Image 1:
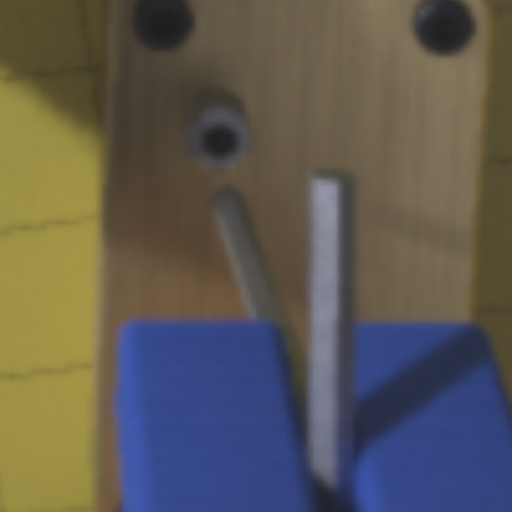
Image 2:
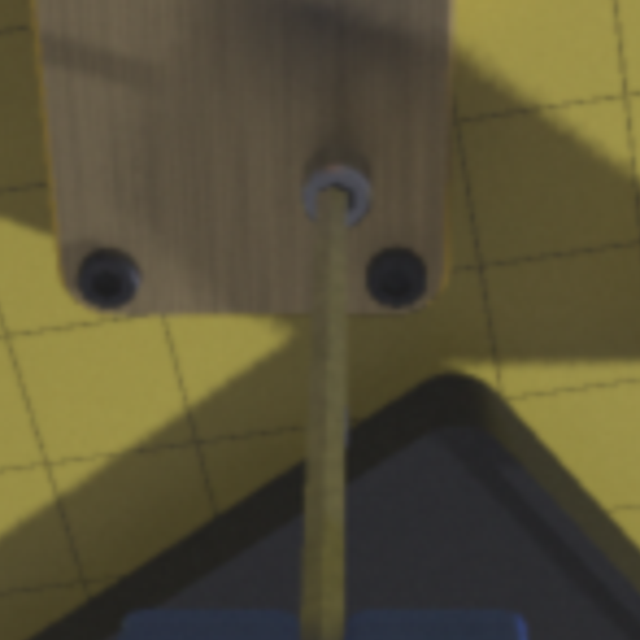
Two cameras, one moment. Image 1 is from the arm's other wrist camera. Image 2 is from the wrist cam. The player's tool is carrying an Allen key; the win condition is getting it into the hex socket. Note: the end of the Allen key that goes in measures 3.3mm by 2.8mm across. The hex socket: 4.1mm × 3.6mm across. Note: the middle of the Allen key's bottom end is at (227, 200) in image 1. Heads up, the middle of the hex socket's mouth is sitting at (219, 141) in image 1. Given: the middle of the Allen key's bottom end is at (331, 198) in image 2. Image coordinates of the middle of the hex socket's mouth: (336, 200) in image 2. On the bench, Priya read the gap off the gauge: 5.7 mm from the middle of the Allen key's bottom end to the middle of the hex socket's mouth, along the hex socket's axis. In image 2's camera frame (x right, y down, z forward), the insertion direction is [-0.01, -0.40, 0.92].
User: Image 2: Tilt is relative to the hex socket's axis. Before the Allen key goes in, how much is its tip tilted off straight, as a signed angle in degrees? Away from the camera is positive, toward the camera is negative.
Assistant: -12°

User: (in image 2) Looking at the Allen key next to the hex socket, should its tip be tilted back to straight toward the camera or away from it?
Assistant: Its tip should be tilted back away from the camera.

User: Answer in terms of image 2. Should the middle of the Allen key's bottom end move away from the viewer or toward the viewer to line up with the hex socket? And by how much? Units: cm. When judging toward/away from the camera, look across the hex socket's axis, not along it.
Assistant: 0.3 cm away

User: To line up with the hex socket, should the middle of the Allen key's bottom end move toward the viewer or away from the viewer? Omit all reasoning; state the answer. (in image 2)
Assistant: away

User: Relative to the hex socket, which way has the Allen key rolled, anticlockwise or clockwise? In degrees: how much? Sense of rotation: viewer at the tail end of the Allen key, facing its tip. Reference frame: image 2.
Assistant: Hard to tell from this view: probably between 19° clockwise and 15° anticlockwise. I'd look again from closer, or from another side.
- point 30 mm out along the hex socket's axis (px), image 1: (260, 317)
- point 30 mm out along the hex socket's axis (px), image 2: (327, 383)
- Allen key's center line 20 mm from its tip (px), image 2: (328, 359)
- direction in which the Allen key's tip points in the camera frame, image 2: [-0.01, -0.58, 0.81]
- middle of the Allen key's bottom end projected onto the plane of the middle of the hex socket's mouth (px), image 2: (333, 170)
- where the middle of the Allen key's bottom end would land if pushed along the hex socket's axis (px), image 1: (220, 170)
